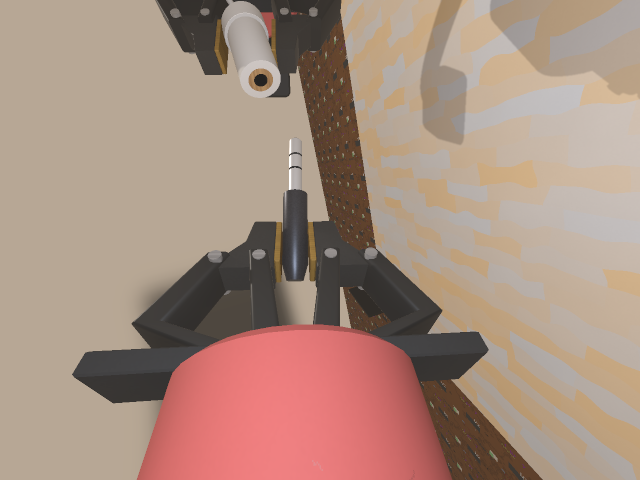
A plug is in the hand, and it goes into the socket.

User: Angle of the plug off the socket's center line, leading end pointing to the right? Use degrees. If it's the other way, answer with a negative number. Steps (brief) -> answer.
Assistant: Leading end at (295, 140)
50 mm back along its center line: (295, 235)
If it were straight, that would be at (326, 229)
The difference has a component of 31.5 px to the left
At about 2.24 px/mm, that's 31.5 / 2.24 = 14.1 mm
Its back end leans asin(14.1 / 50) = 16° that way, so its leading end points to the right
=> +16
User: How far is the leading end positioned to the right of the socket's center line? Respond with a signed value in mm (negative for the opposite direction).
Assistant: +7.0
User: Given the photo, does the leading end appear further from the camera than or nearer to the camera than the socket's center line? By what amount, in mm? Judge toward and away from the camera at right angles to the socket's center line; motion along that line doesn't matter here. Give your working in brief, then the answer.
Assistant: Leading end at (295, 140), socket at (260, 80)
Gap along the axis ≈ 31.8 mm
Pushed straight in, it lands at (279, 93)
Its miss has a component of 18.5 px further from the camera
Scale that way ≈ 1.72 px/mm
Offset = 18.5 / 1.72 = 10.8 mm
=> further, 10.8 mm
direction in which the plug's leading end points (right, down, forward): [-0.02, -0.96, 0.28]
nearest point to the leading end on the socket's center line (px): (277, 130)
